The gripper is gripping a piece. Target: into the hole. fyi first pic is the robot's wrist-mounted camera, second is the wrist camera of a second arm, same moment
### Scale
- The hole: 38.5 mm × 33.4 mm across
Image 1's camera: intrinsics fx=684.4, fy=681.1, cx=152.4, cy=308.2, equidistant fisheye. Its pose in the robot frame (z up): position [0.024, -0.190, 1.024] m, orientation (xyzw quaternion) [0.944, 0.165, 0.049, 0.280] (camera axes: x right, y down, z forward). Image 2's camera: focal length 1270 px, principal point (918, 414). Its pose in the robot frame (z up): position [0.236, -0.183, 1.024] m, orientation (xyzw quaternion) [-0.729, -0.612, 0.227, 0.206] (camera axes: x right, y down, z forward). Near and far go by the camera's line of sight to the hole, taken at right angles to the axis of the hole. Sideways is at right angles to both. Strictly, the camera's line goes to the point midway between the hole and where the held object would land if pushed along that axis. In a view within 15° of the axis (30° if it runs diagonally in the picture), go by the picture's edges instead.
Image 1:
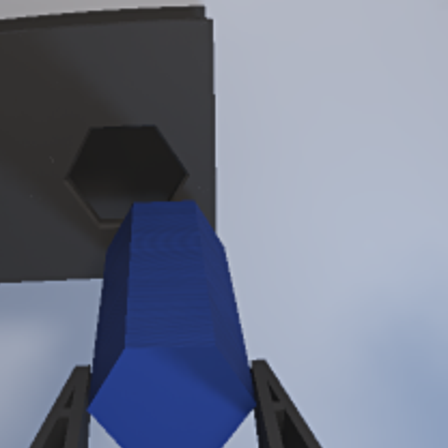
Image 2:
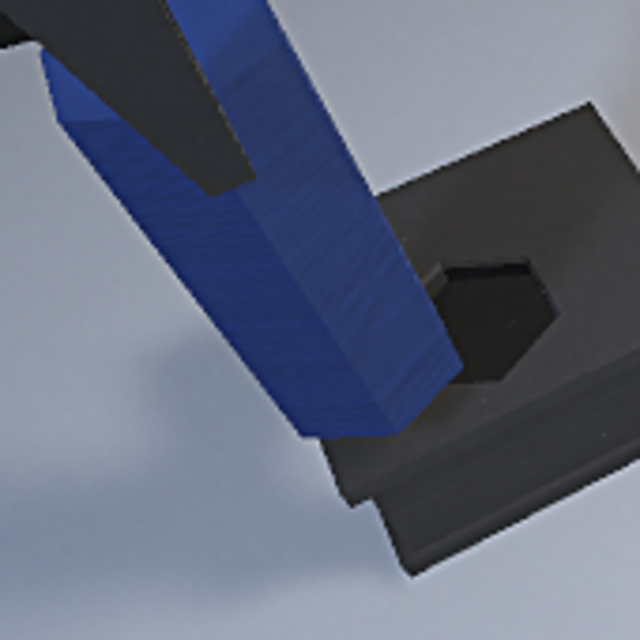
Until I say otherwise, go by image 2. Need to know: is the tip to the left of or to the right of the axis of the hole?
Left
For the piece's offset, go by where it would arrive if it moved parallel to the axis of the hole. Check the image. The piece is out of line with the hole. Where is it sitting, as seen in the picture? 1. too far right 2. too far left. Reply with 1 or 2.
2
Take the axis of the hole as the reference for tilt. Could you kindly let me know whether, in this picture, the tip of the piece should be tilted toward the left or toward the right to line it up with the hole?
The tip should be tilted toward the right.
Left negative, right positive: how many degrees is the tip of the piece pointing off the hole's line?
-2°
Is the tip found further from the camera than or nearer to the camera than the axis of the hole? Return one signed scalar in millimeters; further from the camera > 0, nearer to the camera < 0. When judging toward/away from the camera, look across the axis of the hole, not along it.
-10
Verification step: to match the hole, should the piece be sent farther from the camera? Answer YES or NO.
YES
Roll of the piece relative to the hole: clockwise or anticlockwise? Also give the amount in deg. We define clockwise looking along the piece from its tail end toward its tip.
Clockwise, 1°
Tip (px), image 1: (165, 248)
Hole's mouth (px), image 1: (125, 178)
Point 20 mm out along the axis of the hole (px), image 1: (123, 203)
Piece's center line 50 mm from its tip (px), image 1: (169, 334)
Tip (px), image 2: (370, 370)
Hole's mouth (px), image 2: (468, 320)
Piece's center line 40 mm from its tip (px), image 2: (280, 230)
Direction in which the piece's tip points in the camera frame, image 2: [0.05, 0.59, 0.81]
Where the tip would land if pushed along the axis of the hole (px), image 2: (391, 400)
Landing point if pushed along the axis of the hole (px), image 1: (165, 234)
